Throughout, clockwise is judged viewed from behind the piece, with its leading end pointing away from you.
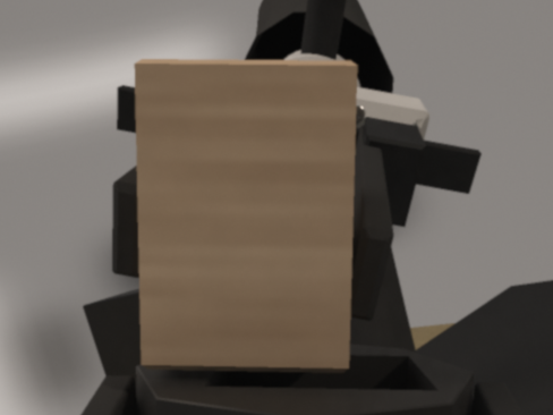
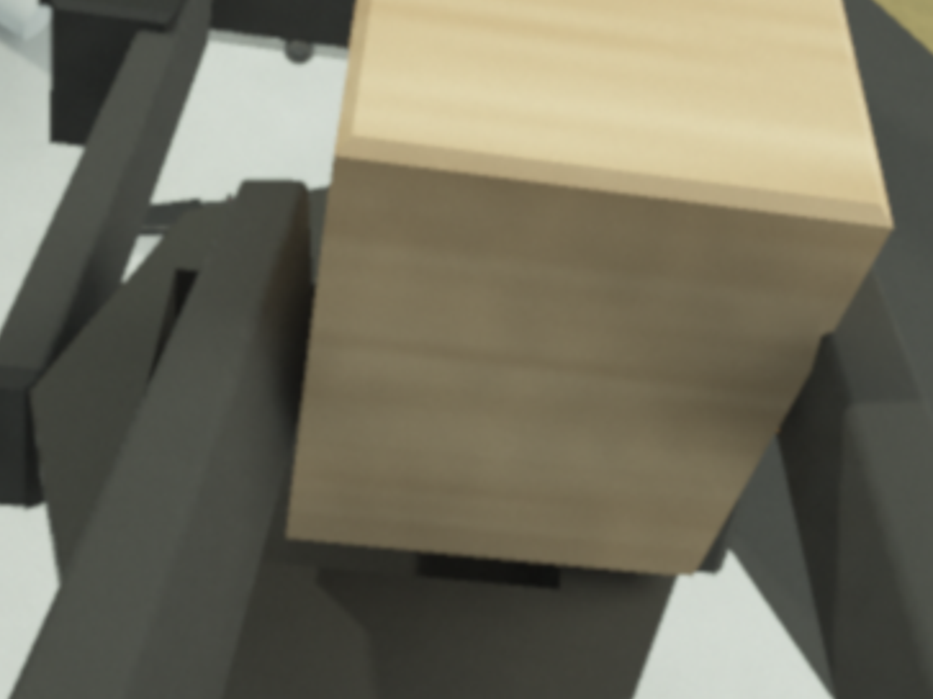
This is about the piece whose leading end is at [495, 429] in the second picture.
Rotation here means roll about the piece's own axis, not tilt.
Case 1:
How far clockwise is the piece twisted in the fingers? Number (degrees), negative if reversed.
-1
